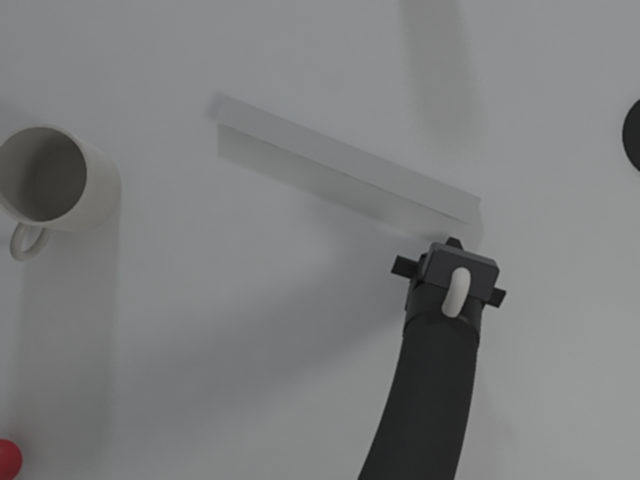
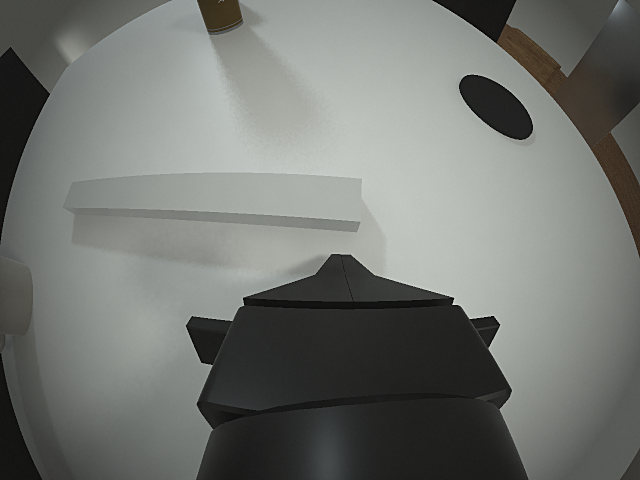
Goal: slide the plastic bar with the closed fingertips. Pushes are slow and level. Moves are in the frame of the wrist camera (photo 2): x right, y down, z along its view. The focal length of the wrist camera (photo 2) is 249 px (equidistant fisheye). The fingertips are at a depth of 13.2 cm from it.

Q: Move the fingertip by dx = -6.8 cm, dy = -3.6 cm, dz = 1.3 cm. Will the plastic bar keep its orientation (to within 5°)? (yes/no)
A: no

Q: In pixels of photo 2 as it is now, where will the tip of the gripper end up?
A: (227, 198)

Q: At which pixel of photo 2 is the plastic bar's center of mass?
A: (164, 196)

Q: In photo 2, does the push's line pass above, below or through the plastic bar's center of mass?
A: Above it

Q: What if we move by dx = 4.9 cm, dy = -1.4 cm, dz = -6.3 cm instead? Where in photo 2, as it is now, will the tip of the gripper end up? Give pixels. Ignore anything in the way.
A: (497, 228)

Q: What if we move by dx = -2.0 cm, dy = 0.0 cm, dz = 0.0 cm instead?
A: (303, 258)
